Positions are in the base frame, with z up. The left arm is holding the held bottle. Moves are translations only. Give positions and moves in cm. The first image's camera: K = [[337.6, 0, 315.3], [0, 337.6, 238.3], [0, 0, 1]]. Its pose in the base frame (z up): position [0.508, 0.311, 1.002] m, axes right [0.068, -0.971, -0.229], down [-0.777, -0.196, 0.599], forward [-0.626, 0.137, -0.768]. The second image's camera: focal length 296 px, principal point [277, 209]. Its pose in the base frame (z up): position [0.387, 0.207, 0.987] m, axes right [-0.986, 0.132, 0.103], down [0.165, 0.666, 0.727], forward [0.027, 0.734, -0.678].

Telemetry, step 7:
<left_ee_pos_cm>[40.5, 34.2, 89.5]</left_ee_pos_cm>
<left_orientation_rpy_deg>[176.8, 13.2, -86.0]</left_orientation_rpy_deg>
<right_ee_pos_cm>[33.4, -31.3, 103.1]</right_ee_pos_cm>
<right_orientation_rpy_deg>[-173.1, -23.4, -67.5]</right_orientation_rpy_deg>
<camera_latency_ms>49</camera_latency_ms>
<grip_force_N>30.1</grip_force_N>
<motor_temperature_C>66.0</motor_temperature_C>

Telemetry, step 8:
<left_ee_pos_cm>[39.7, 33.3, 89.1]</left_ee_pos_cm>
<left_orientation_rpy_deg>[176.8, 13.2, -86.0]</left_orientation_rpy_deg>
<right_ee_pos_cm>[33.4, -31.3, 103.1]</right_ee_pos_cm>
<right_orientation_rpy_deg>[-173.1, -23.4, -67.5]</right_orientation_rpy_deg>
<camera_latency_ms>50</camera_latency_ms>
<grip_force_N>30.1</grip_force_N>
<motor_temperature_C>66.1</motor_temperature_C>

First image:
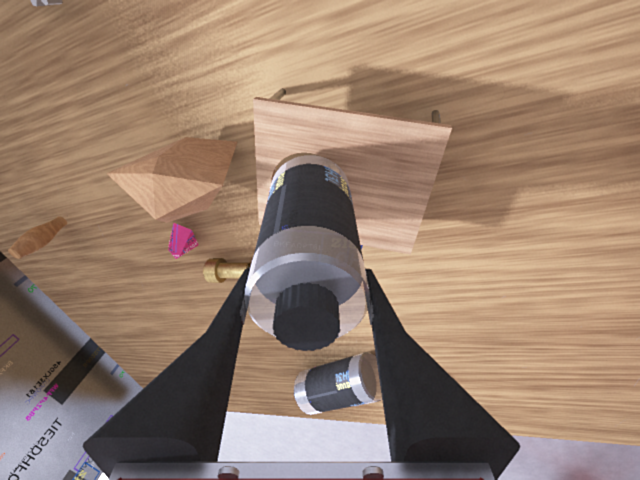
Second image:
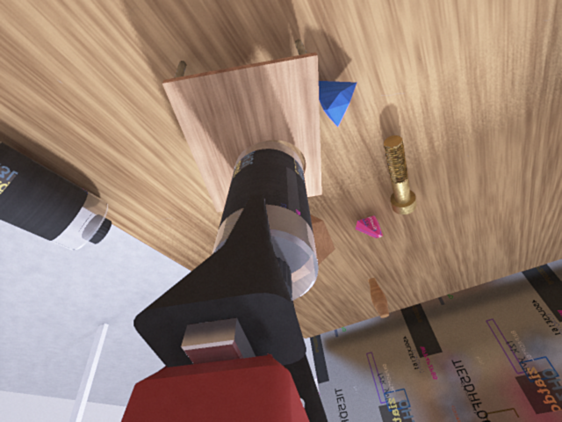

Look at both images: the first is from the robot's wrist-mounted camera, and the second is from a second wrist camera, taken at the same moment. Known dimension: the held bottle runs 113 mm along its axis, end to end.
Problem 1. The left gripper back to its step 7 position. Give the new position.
[40.5, 34.2, 89.5]
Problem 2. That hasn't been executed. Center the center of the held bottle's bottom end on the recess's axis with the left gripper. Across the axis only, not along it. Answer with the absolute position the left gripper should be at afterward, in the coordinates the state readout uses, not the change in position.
[39.4, 33.6, 89.1]
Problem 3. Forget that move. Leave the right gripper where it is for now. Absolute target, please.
[33.4, -31.3, 103.1]
